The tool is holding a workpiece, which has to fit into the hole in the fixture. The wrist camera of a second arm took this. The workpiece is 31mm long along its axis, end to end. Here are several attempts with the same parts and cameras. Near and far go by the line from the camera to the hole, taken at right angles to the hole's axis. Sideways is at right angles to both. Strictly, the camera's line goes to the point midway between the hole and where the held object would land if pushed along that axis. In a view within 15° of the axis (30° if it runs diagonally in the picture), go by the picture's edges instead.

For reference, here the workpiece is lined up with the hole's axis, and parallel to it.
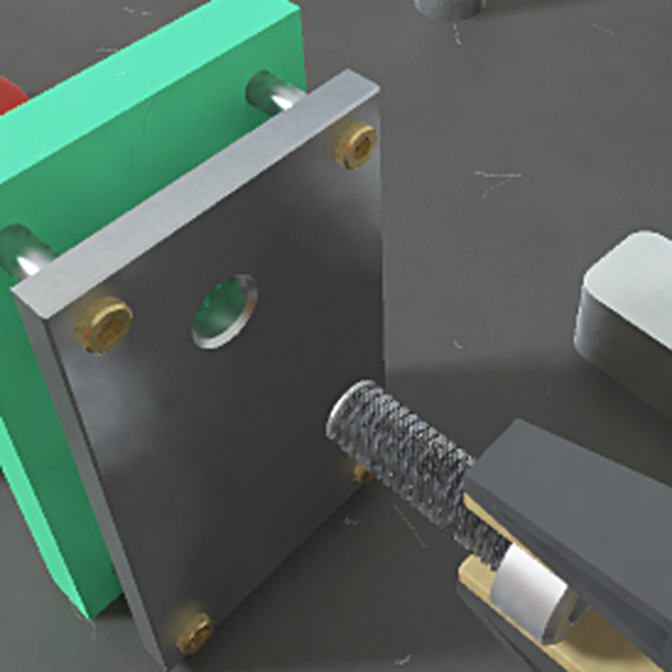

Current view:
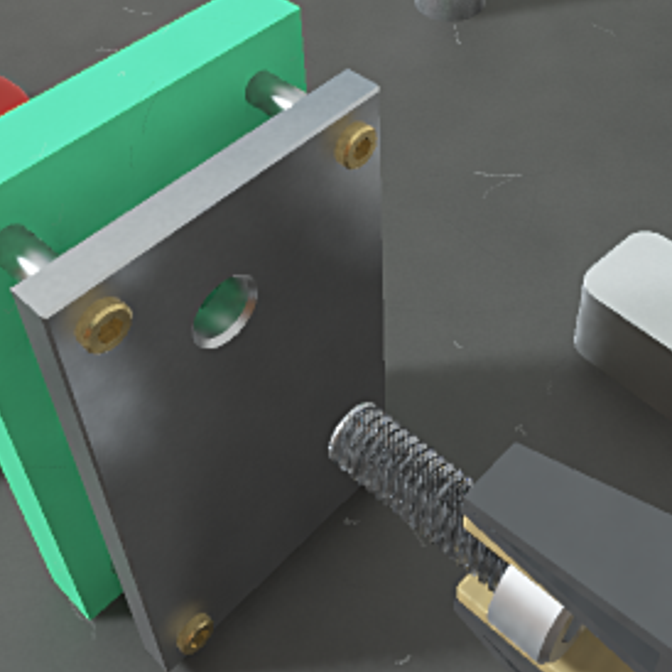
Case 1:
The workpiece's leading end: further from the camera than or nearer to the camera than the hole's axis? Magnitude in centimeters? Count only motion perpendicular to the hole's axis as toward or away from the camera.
further, 0.36 cm

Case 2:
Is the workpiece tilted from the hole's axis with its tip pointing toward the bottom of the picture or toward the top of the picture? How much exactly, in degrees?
0 degrees
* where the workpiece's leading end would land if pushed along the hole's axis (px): (229,333)

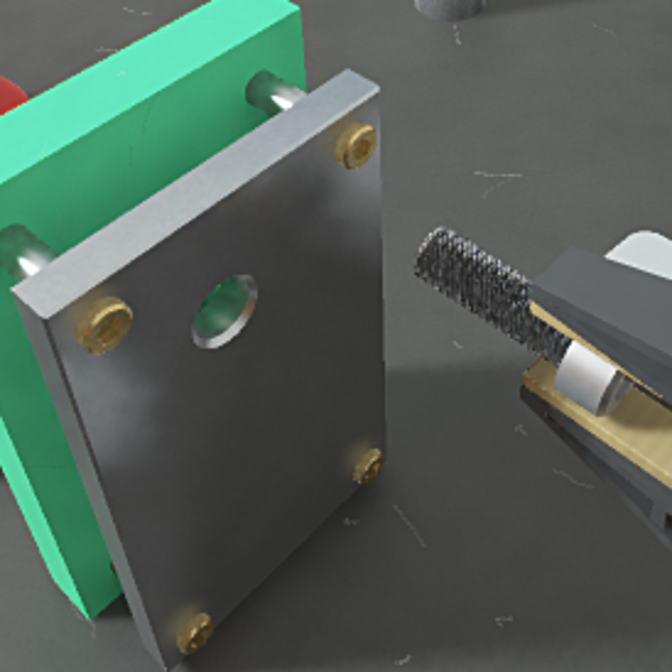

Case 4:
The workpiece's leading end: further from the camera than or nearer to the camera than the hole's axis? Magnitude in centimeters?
further, 2.10 cm
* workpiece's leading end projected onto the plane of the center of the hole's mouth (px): (388,224)

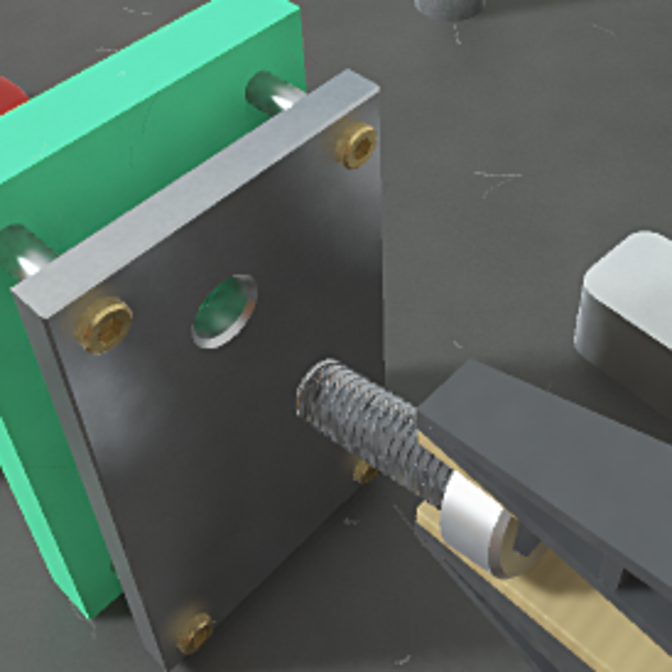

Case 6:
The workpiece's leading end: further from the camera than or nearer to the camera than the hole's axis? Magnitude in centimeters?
further, 0.40 cm

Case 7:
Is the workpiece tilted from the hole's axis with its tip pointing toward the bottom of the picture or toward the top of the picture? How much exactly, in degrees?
down, 5 degrees
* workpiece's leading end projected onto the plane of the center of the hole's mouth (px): (237,325)

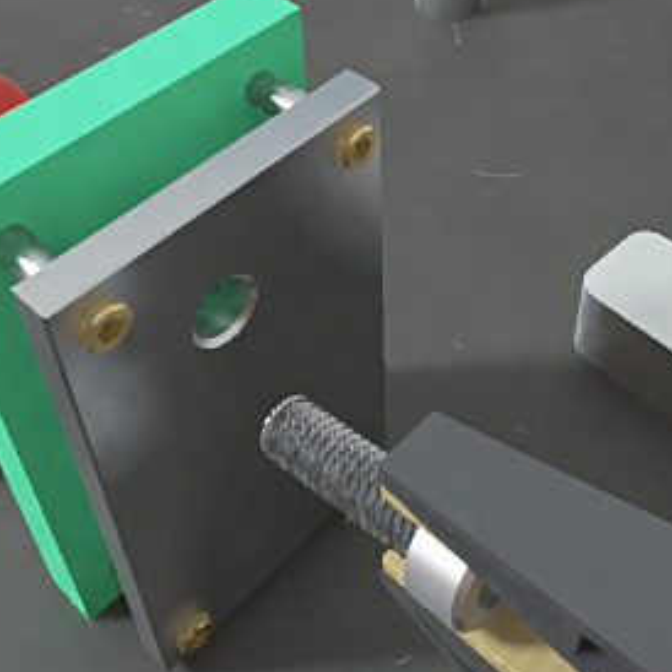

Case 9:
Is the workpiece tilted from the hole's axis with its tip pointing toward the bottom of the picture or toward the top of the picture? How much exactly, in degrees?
down, 3 degrees
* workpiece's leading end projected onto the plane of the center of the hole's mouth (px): (206,359)

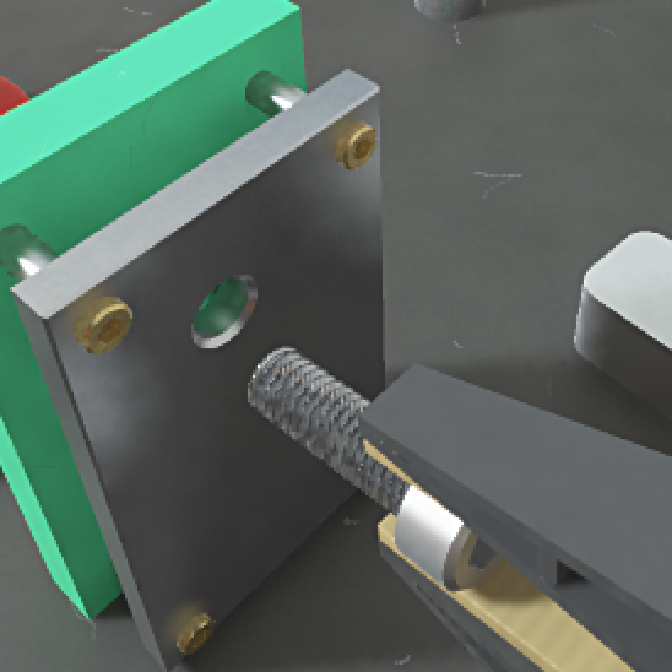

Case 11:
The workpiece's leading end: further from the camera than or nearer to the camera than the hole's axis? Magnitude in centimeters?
nearer, 0.26 cm

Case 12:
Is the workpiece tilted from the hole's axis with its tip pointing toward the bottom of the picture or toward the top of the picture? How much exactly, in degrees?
down, 2 degrees
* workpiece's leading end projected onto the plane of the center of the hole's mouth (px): (203,321)

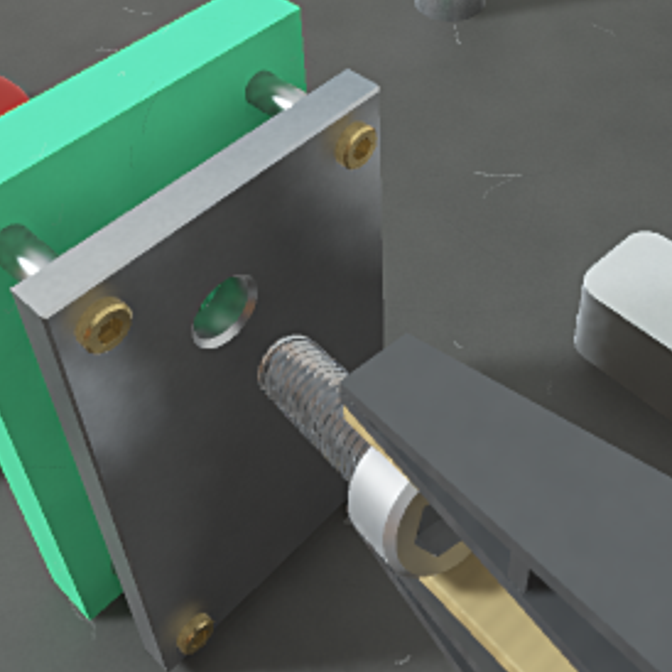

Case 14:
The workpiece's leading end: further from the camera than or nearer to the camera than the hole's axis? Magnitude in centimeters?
nearer, 0.17 cm
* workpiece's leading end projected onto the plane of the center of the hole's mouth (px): (217,310)
